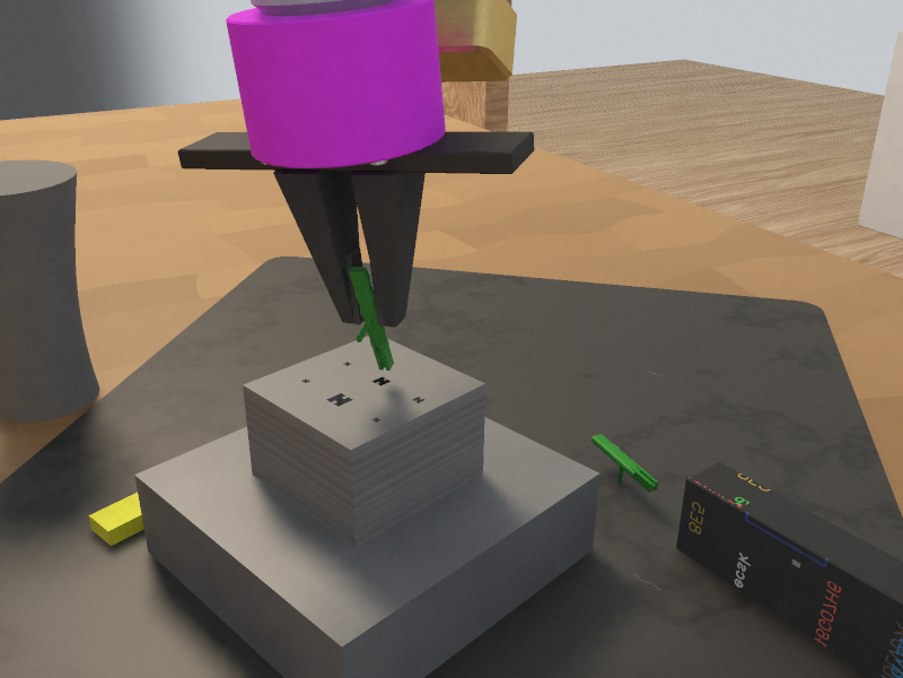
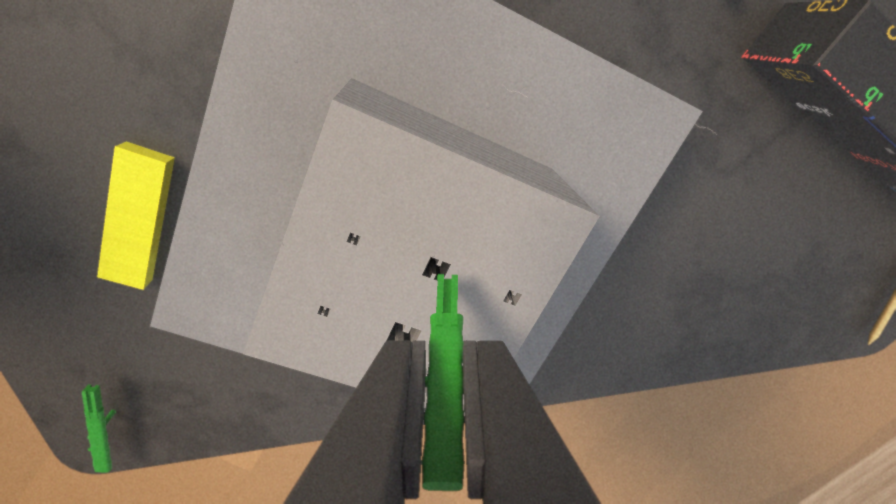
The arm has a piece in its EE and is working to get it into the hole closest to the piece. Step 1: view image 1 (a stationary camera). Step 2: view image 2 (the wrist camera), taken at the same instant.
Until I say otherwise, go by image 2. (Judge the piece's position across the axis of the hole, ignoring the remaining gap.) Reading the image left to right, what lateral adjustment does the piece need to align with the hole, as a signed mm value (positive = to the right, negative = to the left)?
-1.9 mm
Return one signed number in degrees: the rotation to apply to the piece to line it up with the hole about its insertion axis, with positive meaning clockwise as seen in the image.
25
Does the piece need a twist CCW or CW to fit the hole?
It needs a 25° twist CW.
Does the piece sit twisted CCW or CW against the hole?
It sits twisted 25° CCW.
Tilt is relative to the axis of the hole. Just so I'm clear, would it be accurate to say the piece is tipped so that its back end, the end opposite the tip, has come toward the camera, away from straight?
No
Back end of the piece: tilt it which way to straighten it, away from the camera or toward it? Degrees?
Toward the camera, 16°
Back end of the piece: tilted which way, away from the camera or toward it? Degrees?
Away from the camera, 16°
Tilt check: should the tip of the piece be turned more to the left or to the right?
left
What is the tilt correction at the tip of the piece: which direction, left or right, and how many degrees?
Left, 7°
